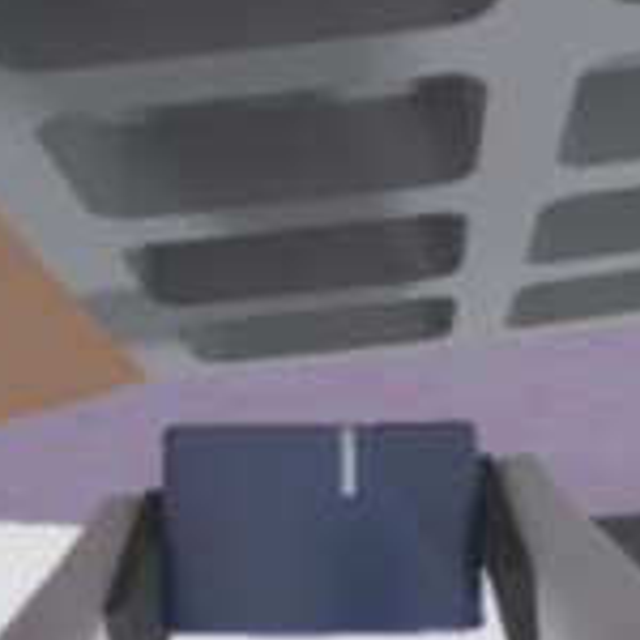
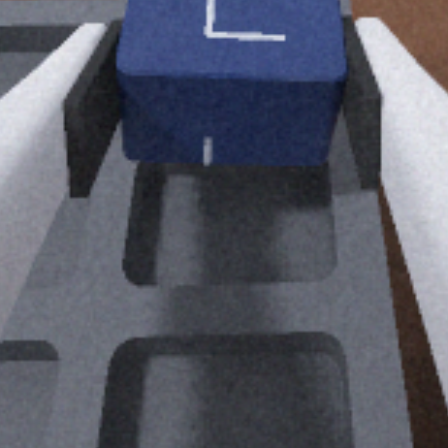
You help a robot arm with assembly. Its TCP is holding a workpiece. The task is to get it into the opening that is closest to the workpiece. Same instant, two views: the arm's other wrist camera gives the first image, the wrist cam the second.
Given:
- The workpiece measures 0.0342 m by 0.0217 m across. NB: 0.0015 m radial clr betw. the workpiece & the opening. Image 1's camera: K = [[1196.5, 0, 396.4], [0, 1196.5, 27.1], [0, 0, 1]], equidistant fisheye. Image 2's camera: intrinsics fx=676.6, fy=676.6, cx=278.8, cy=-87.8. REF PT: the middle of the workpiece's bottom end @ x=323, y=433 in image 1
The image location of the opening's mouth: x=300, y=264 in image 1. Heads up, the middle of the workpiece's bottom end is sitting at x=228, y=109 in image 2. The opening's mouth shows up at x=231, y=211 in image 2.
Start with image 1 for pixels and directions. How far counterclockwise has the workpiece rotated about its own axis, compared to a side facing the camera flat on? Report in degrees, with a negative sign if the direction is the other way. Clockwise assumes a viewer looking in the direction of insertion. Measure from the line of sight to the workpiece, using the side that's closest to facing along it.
3.4
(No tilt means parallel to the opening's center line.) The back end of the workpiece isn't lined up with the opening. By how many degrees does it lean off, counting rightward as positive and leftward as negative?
-5.1°
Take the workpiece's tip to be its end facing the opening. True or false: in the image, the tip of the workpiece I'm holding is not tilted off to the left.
True
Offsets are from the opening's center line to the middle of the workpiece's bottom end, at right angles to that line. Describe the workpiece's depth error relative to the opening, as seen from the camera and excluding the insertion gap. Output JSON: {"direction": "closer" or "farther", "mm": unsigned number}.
{"direction": "farther", "mm": 9.8}
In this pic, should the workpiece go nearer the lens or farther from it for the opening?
Nearer
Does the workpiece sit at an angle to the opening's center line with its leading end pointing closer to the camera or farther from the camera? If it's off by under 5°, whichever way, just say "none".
none
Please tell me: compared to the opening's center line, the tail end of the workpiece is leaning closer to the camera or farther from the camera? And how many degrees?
3.7° farther
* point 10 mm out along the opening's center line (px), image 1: x=309, y=351
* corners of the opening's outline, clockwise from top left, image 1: x=112, y=246, x=471, y=207, x=461, y=276, x=158, y=309
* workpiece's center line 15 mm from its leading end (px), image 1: x=326, y=562
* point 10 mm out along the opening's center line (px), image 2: x=229, y=185
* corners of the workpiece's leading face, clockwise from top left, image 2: x=140, y=60, x=316, y=66, x=326, y=165, x=124, y=160
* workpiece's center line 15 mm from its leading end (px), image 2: x=232, y=53
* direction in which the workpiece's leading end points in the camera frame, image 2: [-0.10, 0.79, 0.61]
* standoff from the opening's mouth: 17.7 mm
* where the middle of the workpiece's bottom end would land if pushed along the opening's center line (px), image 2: x=232, y=161
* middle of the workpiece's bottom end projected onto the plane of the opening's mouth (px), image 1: x=308, y=288
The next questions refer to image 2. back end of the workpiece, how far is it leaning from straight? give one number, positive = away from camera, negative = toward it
+2.9°
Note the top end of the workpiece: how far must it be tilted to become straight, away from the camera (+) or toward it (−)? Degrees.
-2.9°
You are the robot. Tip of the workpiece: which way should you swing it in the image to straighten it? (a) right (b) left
a
